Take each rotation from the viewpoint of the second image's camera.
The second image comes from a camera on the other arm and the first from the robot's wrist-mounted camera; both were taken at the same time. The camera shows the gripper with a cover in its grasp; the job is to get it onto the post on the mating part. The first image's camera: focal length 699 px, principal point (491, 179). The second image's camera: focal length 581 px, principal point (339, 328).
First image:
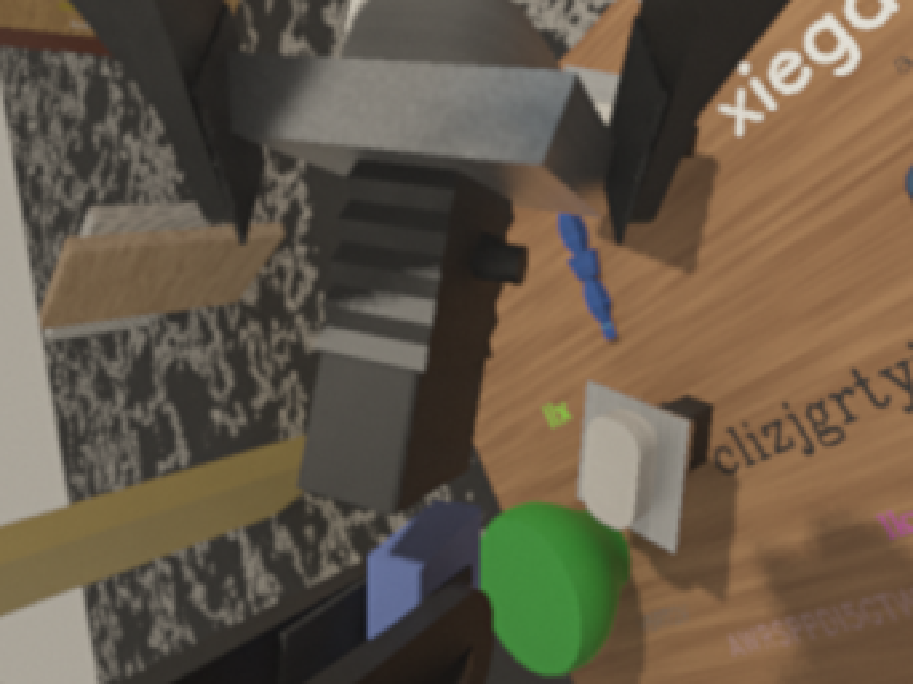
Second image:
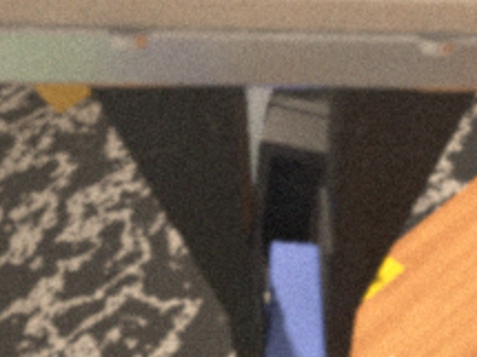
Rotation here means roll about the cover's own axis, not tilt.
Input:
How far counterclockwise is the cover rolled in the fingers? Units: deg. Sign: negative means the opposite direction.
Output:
22

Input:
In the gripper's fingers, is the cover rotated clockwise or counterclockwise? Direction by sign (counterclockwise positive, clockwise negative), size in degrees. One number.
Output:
22
